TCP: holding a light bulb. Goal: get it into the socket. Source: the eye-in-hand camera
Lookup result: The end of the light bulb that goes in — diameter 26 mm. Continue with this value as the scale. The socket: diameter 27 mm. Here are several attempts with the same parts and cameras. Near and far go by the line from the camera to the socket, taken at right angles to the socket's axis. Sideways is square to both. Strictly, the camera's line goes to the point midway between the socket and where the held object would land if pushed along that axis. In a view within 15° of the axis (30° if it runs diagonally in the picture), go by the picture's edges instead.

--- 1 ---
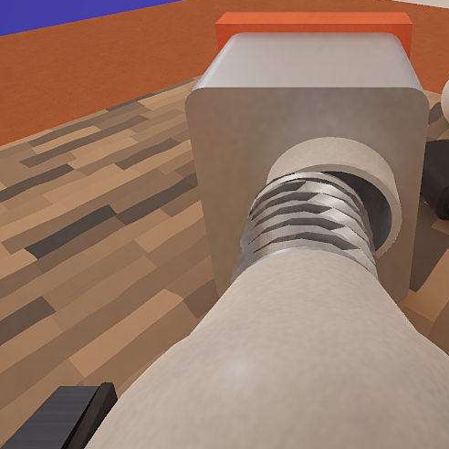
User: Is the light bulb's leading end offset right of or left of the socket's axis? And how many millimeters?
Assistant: Left, 4.9 mm
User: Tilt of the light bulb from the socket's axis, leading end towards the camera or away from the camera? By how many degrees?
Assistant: Away, 6.1 degrees
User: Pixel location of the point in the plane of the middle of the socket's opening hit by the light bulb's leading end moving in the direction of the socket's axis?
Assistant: (308, 214)
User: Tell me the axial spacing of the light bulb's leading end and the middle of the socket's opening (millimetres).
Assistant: 2.2 mm

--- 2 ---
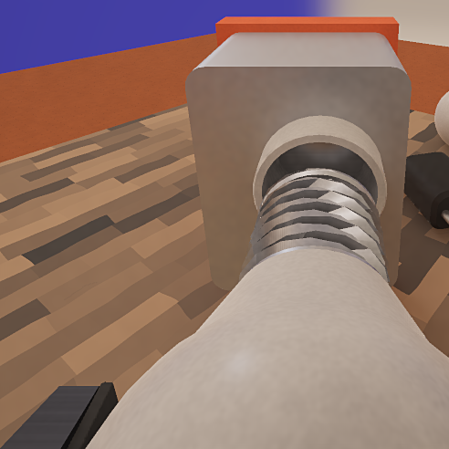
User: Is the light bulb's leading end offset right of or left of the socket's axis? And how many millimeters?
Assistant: 0.0 mm
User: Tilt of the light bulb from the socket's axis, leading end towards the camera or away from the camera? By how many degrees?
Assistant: 0.0 degrees
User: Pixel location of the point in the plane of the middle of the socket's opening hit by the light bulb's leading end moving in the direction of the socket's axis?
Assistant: (319, 194)
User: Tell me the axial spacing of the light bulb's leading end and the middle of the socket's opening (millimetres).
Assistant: 9.3 mm

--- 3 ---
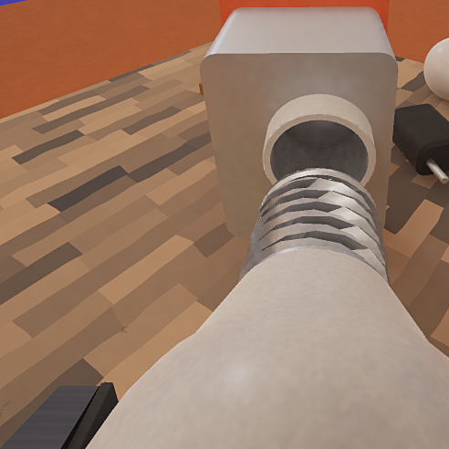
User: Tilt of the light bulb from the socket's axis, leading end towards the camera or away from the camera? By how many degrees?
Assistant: Away, 8.6 degrees
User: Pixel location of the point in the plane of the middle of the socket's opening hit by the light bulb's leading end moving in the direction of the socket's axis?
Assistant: (319, 145)
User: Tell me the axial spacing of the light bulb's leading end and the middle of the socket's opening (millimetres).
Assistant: 27.7 mm

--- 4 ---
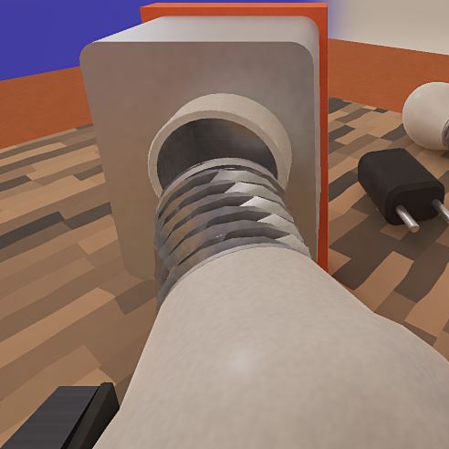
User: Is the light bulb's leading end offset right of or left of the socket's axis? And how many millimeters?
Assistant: Right, 3.9 mm
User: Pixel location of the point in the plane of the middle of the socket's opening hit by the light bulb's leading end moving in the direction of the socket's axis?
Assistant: (232, 182)
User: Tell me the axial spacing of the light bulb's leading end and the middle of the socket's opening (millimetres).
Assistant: 10.7 mm

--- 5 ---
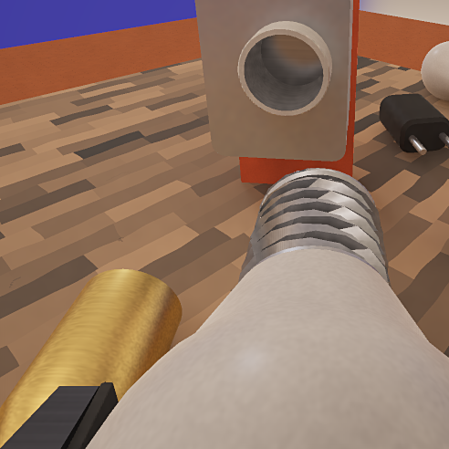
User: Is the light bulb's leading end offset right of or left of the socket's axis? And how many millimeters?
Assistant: Right, 20.6 mm
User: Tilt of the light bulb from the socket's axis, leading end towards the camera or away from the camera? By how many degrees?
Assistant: Away, 3.6 degrees
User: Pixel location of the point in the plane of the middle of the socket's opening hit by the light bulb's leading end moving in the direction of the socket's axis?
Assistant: (337, 105)
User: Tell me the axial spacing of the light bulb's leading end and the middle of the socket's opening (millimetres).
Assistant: 62.6 mm

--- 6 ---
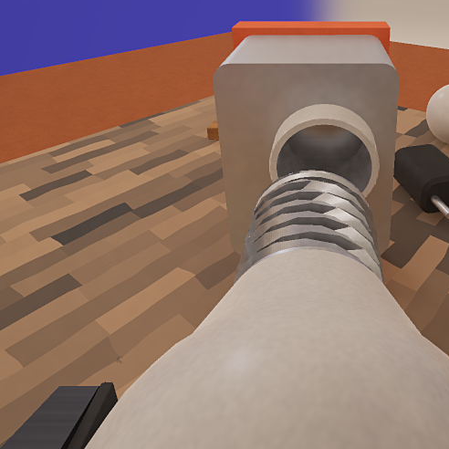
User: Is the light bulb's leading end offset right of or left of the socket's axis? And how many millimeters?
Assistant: Left, 2.4 mm
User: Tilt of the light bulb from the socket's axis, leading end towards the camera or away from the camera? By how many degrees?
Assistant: Away, 0.6 degrees
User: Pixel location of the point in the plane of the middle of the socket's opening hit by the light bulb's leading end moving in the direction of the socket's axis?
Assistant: (316, 155)
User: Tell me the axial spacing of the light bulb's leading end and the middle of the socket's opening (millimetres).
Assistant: 30.6 mm

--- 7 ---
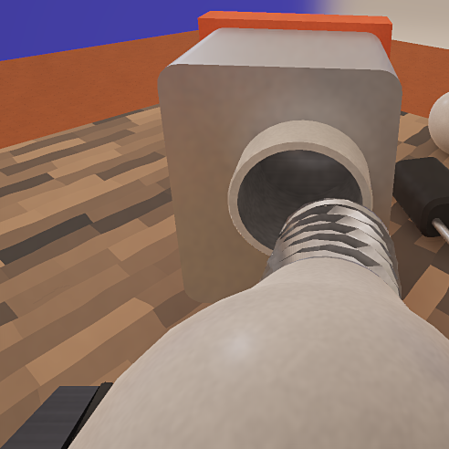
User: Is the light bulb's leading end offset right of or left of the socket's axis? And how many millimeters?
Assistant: Right, 8.1 mm
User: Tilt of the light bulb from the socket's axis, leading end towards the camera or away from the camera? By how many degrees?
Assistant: Away, 10.8 degrees
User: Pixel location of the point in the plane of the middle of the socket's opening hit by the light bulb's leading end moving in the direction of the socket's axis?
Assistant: (335, 242)
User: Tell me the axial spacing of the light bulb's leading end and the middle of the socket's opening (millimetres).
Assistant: 3.0 mm

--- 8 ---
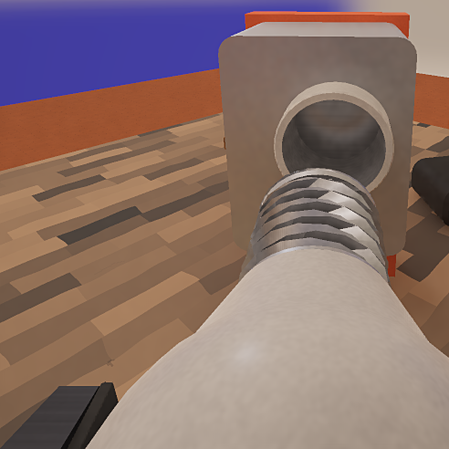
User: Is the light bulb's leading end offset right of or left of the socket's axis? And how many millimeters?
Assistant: Left, 1.2 mm
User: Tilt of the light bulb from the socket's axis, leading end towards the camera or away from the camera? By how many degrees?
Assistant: Towards, 4.0 degrees
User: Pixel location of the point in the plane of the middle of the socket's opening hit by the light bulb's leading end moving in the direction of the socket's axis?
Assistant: (325, 172)
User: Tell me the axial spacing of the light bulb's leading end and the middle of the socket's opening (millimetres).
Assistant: 23.2 mm
